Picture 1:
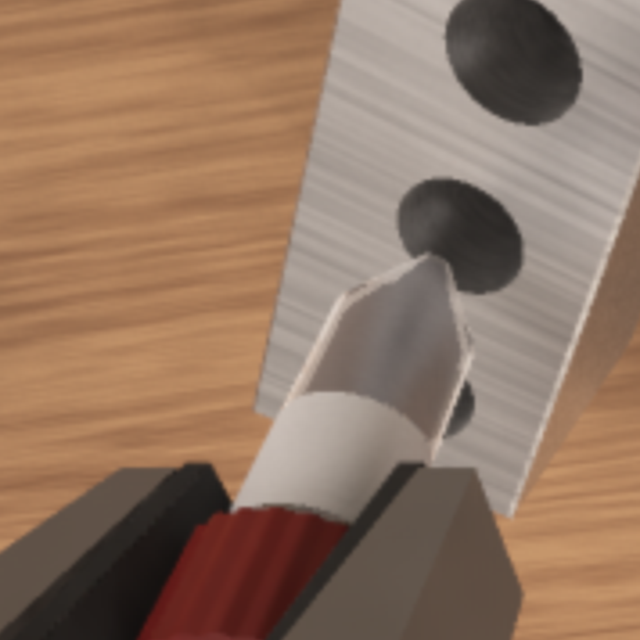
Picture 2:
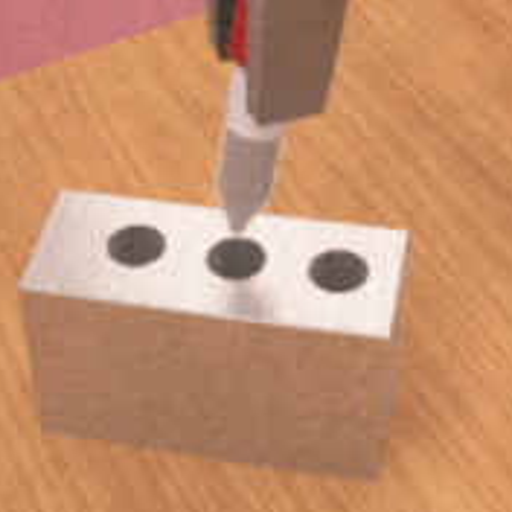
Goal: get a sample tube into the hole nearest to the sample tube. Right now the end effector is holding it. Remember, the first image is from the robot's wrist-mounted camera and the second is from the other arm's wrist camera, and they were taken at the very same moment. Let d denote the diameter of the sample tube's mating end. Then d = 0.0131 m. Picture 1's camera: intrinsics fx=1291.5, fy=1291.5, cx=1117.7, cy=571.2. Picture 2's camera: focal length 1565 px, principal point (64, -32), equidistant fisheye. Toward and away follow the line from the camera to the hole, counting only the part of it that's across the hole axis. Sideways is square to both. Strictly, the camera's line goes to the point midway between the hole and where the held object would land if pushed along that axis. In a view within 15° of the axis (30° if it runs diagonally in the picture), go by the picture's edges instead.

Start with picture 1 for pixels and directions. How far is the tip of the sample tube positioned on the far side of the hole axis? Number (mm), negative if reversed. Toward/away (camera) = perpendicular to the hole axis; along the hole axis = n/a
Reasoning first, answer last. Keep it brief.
Picture 1: tip at (434, 266), hole at (461, 237)
Picture 2: tip at (235, 232), hole at (236, 258)
Let g be the gap along the axis, d the offset away from picture 1's camera, and s the offset downward in picture 1
s ≈ 0.2 mm
In picture 1 it looks 4.2 mm out along the axis: 0.56 g + 0.83 d = 4.2
In picture 2 it looks 5.7 mm out along the axis: 0.7 g - 0.41 d + 0.58 s = 5.7
Solving: g = 7.8 mm, d = -0.2 mm
Answer: -0.2

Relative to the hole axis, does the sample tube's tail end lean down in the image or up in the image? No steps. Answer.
Down
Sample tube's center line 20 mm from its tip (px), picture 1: (380, 387)
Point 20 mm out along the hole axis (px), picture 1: (380, 314)
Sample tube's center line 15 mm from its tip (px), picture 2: (246, 175)
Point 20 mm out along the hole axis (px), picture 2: (234, 192)
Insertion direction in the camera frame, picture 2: [0.10, 0.82, 0.57]
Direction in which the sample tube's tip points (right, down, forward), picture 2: [-0.09, 0.89, 0.45]
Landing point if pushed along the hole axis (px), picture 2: (236, 257)
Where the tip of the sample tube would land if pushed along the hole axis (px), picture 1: (463, 238)
